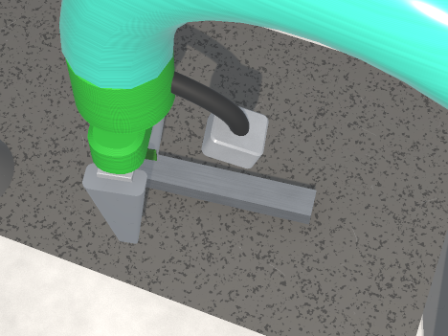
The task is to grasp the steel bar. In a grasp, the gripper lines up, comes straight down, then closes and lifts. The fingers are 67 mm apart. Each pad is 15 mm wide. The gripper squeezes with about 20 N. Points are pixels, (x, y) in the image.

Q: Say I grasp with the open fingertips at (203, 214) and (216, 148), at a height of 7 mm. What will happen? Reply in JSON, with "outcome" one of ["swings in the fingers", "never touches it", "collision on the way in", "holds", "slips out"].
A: {"outcome": "holds"}
